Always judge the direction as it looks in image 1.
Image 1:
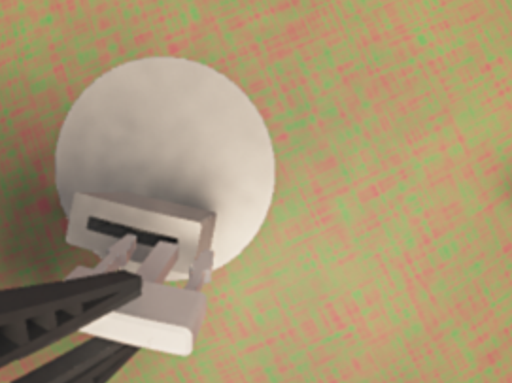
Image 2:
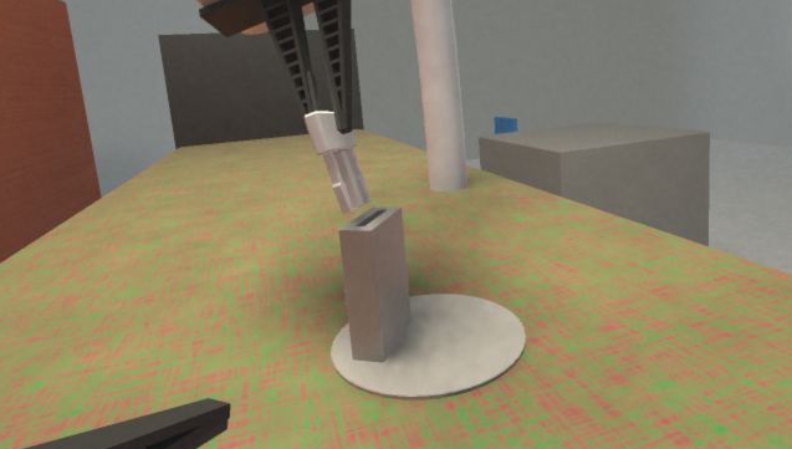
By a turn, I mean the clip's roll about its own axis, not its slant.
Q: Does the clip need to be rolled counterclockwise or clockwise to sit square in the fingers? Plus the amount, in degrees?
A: Counterclockwise, 4 degrees

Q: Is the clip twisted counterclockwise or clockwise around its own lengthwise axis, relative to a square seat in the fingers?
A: Clockwise
